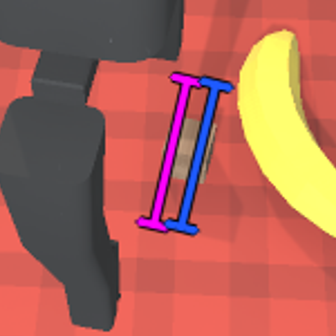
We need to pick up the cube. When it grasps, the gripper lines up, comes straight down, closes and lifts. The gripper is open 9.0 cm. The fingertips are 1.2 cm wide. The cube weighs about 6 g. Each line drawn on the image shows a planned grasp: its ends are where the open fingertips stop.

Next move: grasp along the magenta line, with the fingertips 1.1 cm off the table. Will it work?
Yes
